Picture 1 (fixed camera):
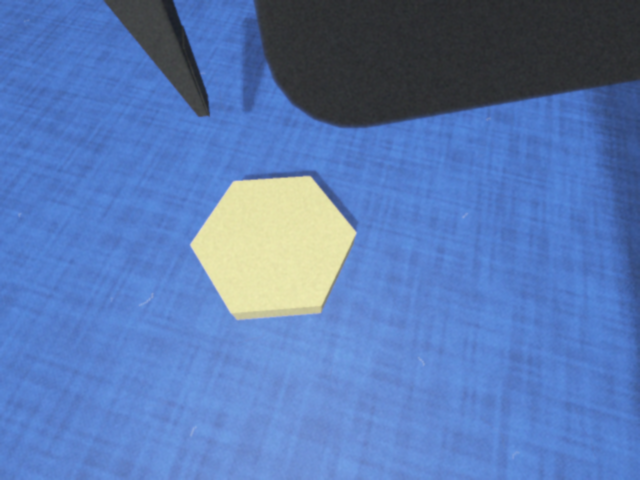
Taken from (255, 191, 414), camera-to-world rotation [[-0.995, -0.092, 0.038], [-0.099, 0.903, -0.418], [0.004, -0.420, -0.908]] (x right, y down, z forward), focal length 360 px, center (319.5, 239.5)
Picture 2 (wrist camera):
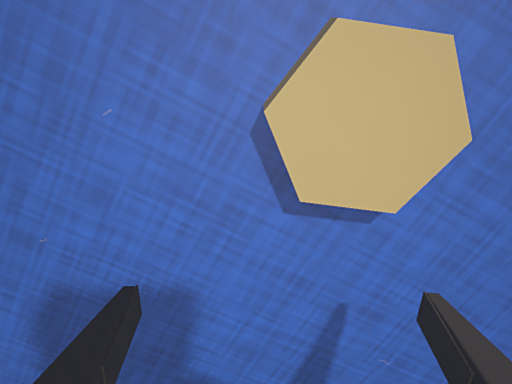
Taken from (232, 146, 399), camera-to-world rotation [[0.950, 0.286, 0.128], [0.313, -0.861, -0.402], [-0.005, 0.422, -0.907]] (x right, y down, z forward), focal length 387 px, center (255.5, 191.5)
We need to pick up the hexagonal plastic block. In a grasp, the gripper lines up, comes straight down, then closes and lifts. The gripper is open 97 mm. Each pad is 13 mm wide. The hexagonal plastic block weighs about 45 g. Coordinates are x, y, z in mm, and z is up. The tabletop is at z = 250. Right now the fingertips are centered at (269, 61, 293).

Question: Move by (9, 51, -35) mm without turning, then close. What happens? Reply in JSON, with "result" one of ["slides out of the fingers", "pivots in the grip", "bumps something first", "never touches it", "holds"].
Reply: {"result": "holds"}

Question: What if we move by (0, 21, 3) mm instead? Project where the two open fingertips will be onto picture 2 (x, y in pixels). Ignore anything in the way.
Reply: (150, 255) and (455, 262)
